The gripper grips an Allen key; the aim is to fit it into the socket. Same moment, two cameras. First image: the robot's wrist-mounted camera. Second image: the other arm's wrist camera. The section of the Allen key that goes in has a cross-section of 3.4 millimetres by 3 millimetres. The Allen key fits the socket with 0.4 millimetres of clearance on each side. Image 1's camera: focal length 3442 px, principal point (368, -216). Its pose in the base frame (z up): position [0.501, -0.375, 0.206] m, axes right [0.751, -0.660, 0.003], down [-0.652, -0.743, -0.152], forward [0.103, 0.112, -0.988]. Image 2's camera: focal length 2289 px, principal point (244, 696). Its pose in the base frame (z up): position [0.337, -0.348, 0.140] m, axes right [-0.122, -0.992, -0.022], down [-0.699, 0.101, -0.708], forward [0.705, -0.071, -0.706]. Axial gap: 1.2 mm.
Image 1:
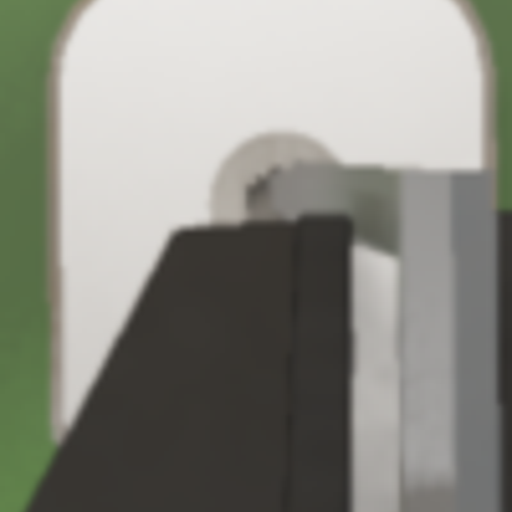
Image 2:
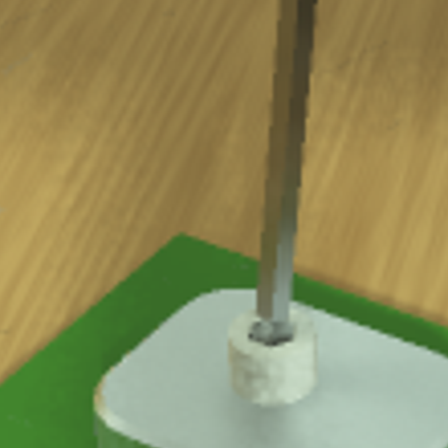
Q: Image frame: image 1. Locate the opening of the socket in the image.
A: (281, 203)

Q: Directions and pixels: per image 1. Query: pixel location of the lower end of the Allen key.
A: (297, 191)

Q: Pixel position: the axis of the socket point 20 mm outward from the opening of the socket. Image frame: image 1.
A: (272, 190)

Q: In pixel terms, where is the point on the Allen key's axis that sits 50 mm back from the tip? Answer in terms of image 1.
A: (376, 208)

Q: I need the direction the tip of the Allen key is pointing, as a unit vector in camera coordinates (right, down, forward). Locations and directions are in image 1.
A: [-0.08, 0.10, 0.99]

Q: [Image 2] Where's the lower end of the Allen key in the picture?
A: (272, 313)

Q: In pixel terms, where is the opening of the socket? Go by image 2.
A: (272, 331)

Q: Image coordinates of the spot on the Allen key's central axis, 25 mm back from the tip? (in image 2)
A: (294, 52)

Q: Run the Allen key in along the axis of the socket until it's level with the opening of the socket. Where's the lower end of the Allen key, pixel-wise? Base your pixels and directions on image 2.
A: (272, 324)

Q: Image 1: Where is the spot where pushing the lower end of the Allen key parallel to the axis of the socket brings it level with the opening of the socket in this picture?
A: (297, 192)

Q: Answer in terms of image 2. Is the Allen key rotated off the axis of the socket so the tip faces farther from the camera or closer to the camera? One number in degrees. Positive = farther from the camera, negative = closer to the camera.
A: -2

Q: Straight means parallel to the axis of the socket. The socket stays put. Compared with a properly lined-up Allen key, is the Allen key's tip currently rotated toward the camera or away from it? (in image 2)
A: The tip is rotated 2° toward the camera.

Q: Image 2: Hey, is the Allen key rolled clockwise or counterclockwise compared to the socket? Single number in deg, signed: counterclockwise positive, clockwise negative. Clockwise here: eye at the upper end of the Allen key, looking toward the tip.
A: 0

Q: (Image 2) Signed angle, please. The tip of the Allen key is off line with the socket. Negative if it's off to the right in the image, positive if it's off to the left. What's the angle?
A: 5°

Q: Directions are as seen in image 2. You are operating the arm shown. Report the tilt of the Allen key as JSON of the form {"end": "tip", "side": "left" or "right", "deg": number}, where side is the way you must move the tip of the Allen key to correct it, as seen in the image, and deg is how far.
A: {"end": "tip", "side": "right", "deg": 5}

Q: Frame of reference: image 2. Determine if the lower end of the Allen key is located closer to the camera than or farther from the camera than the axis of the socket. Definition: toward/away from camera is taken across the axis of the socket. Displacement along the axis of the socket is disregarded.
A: farther

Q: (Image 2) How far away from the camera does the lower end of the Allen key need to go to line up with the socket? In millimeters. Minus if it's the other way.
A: -1.1
